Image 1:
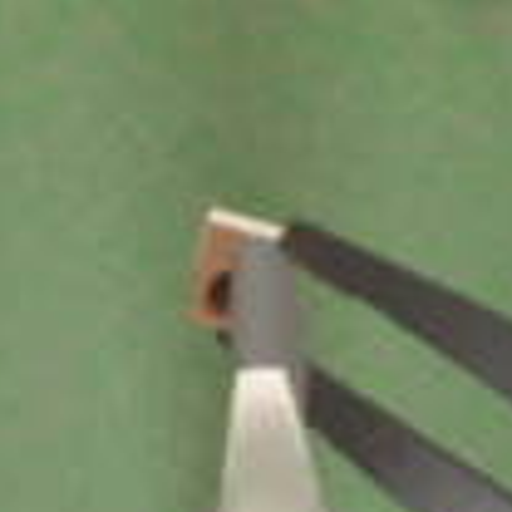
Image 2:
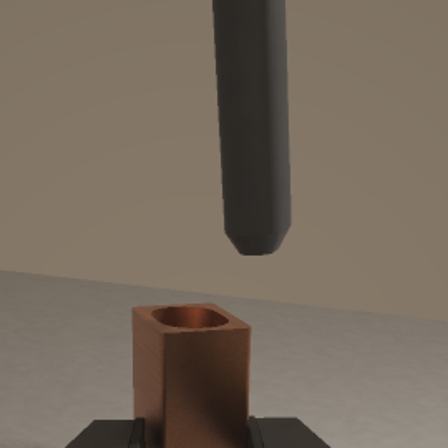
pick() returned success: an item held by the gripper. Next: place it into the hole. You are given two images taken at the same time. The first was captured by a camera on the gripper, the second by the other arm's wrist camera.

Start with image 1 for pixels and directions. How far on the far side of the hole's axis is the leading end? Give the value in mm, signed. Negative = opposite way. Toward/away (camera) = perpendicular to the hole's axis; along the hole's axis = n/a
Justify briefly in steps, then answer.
Image 1: leading end at (264, 261), hole at (244, 299)
Image 2: leading end at (259, 250), hole at (188, 316)
Let g be the gap along the axis, d the offset away from image 1's camera, and s the offset to the right in image 1
s ≈ 5.4 mm
In image 1 it looks -8.2 mm out along the axis: 0.29 g + 0.96 d - 0.04 s = -8.2
In image 2 it looks 11.8 mm out along the axis: 0.98 g - 0.14 d - 0.16 s = 11.8
Solving: g = 11.2 mm, d = -11.7 mm
=> -11.7
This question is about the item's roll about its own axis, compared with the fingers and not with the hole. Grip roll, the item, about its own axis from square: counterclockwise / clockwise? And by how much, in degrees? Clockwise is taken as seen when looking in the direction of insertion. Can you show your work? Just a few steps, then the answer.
Across its leading end, its midline runs from (252, 269) to (275, 252)
Square in the fingers, that would run from (250, 262) to (278, 259)
So it's rolled about 31° counterclockwise
=> Counterclockwise, 31°
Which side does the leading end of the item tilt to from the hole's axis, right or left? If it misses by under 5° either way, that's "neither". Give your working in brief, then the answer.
Leading end at (264, 261)
50 mm back along its center line: (267, 353)
If it were straight, that would be at (274, 333)
The difference has a component of 8.3 px left
At about 5.7 px/mm, that's 8.3 / 5.7 = 1.5 mm
Its rear end leans asin(1.5 / 50) = 2° that way, so its leading end points right
=> neither
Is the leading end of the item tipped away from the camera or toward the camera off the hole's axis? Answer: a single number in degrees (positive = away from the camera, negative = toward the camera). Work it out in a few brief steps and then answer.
Leading end at (264, 261)
50 mm back along its center line: (267, 353)
If it were straight, that would be at (274, 333)
The difference has a component of 19.5 px away from the camera
At about 5.38 px/mm, that's 19.5 / 5.38 = 3.6 mm
Its rear end leans asin(3.6 / 50) = 4° that way, so its leading end points toward the camera
=> -4
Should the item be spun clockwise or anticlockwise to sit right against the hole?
anticlockwise
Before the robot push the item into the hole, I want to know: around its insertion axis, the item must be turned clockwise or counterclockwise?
Counterclockwise
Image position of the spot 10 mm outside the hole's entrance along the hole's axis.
(244, 312)
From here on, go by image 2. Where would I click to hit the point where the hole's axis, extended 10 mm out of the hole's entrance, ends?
(189, 260)
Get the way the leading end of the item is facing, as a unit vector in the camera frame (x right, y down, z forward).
[0.06, 0.94, 0.34]
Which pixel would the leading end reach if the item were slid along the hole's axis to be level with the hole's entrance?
(257, 313)
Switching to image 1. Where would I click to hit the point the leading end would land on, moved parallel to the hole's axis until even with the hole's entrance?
(262, 248)
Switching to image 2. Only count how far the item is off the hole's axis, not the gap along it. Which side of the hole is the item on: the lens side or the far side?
the far side
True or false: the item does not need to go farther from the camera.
True
